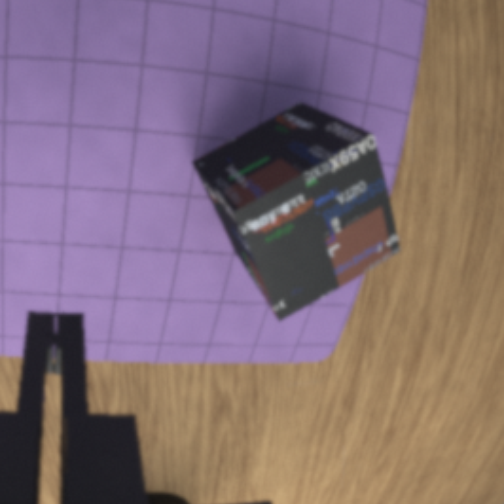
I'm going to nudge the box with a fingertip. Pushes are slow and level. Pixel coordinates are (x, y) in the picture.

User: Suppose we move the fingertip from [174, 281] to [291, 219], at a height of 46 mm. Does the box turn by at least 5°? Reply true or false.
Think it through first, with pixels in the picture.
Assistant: In the picture, it goes mostly right.
The center of mass is at [294, 203]. Projected to the push's height, it's at [304, 211].
The push's line passes through the center of mass.
Pushing right, through the center of mass, slides it with almost no turn.
Answer: false
